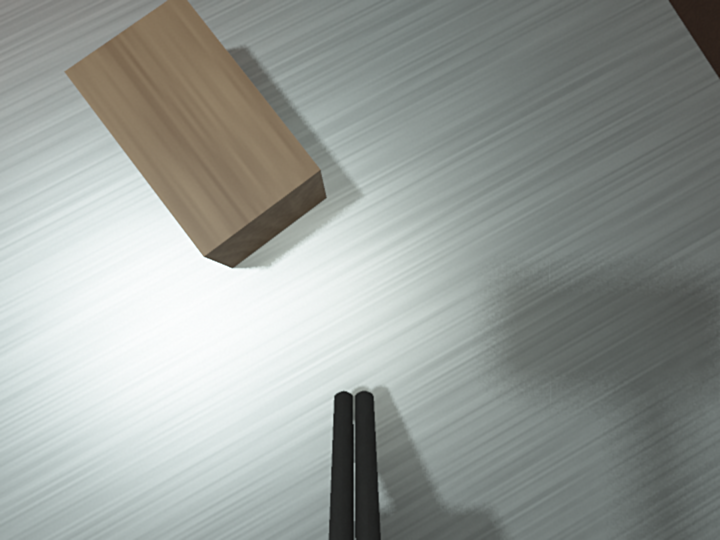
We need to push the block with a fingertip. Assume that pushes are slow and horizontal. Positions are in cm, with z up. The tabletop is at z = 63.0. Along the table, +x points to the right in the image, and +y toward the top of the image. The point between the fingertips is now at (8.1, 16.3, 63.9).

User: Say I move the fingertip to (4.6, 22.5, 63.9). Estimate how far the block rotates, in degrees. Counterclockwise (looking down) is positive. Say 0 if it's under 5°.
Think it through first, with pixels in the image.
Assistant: The push goes from (353, 399) to (234, 182).
In the image, it goes mostly up.
The center of mass is at (208, 141). Projected to the push's height, it's at (213, 147).
The push's line passes through the center of mass.
Pushing up, through the center of mass, slides it with almost no turn.
Answer: 0
